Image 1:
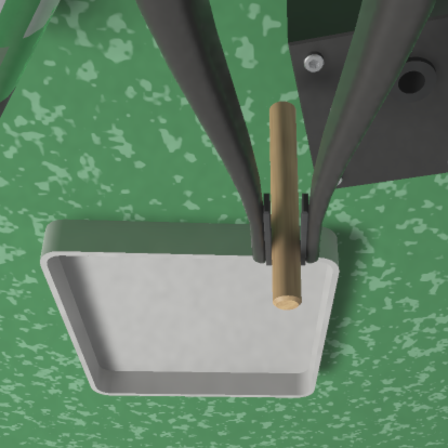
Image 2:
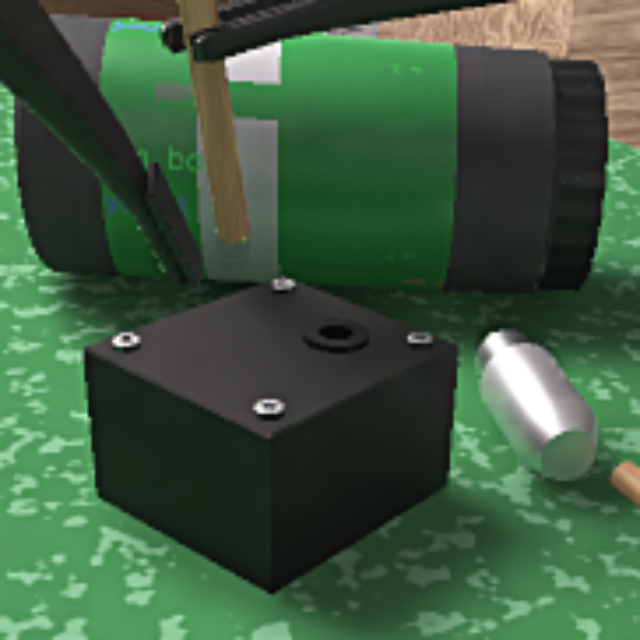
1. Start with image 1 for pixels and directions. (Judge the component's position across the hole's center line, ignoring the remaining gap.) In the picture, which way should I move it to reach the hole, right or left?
right
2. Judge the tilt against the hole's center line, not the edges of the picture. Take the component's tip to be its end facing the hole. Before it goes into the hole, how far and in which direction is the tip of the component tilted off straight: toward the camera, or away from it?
8.6° toward the camera
